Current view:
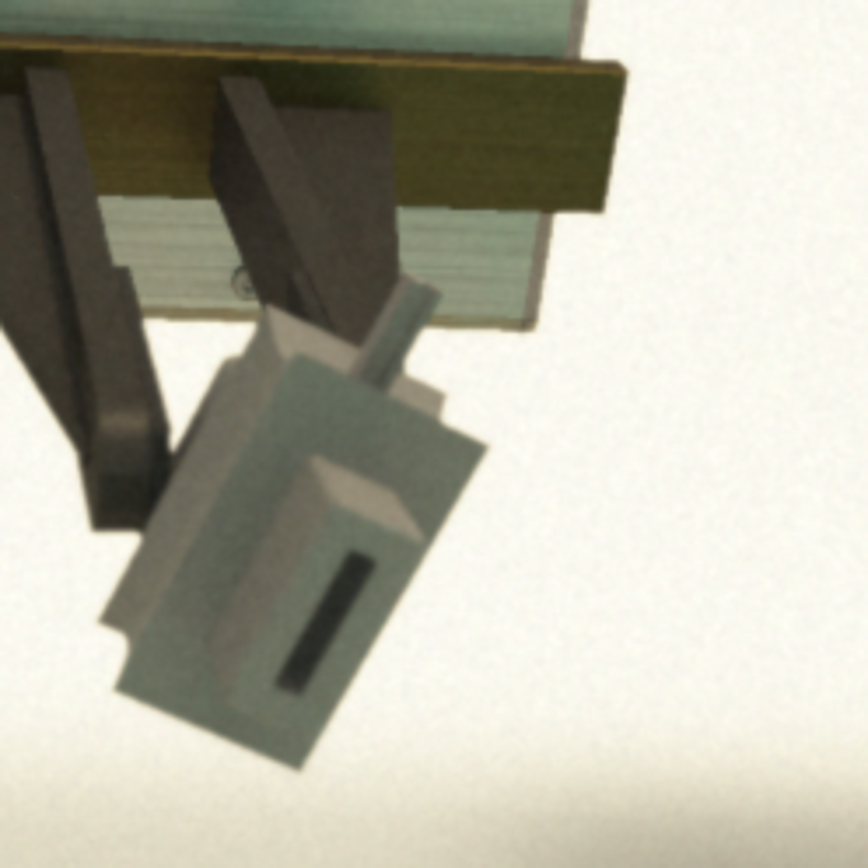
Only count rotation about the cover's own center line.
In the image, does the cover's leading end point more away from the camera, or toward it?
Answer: toward
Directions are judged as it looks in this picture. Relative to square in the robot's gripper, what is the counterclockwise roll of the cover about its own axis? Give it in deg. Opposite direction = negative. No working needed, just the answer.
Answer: -24
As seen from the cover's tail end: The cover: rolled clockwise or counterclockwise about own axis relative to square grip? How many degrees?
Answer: 24° counterclockwise
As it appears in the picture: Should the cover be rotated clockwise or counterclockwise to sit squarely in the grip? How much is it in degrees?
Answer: 24° counterclockwise
